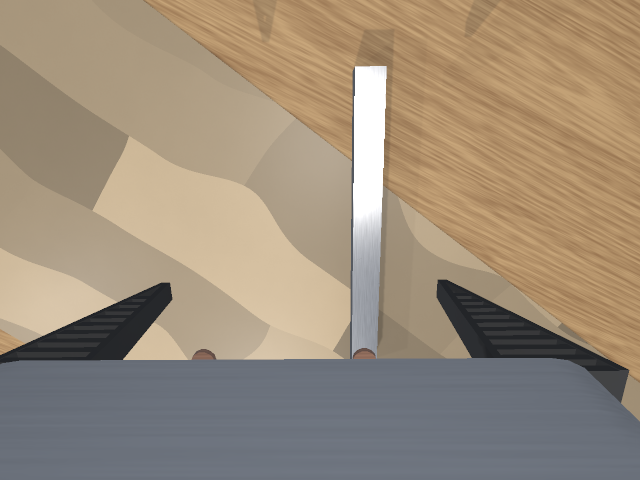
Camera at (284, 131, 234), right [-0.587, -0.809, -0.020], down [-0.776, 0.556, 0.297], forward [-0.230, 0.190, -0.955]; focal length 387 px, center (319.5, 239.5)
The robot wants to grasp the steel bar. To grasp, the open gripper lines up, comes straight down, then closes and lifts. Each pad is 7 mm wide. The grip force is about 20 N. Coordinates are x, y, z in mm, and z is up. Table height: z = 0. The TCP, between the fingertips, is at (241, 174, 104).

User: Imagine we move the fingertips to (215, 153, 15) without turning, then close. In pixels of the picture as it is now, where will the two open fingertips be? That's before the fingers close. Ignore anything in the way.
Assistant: (283, 242) and (448, 240)

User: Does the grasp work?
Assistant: Yes
